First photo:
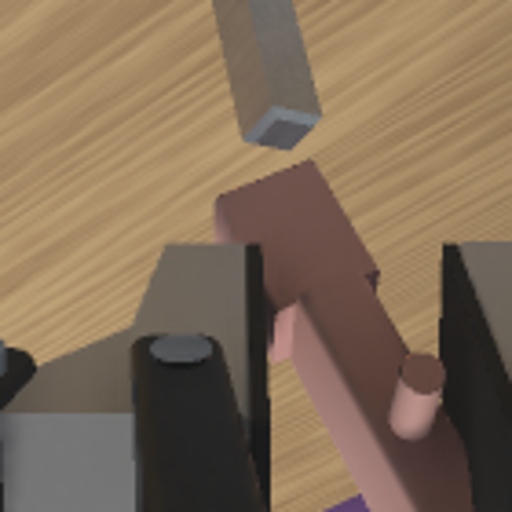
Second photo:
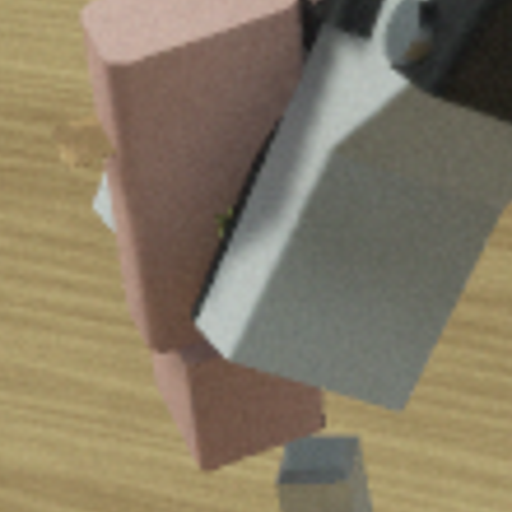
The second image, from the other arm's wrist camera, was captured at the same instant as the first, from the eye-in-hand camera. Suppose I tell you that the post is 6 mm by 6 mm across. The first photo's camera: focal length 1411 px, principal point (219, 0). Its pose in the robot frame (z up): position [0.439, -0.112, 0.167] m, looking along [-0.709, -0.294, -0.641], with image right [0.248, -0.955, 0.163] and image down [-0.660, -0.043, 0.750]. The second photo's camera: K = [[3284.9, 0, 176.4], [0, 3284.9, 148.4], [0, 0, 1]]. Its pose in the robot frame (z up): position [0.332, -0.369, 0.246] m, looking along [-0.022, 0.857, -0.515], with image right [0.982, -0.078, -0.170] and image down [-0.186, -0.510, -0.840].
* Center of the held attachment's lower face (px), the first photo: (262, 204)
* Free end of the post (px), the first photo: (283, 135)
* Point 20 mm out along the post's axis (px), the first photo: (326, 317)
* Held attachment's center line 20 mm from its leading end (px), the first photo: (359, 378)
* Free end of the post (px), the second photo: (316, 452)
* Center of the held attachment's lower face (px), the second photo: (240, 405)
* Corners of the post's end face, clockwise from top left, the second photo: (293, 435), (347, 434), (339, 468), (285, 469)
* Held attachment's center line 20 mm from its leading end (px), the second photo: (219, 237)
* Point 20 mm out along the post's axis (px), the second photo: (277, 244)
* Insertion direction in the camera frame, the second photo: [0.17, 0.84, 0.52]
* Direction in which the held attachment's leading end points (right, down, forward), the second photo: [0.09, 0.68, 0.72]
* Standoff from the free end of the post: 5 mm
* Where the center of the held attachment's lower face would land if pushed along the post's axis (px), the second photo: (249, 451)
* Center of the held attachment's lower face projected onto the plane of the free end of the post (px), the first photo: (253, 165)
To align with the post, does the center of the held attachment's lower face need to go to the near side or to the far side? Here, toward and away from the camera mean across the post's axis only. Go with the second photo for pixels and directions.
Near side
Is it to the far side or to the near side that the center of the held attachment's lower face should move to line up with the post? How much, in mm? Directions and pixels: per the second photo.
2 mm to the near side
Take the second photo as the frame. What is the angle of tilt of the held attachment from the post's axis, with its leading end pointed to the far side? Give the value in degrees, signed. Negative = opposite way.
15
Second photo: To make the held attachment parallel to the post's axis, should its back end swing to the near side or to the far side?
Far side
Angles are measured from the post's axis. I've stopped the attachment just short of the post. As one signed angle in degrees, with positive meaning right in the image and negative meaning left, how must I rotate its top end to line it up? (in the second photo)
-3°
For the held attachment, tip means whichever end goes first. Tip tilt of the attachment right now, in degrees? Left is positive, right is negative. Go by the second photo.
+3°
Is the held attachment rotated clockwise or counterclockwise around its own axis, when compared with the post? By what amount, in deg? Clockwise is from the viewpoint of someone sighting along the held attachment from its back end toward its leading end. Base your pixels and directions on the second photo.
30° counterclockwise
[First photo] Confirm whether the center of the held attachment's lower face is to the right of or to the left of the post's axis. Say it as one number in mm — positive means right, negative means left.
-4
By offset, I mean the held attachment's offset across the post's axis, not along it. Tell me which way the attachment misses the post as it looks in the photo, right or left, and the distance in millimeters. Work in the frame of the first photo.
Left, 4 millimeters
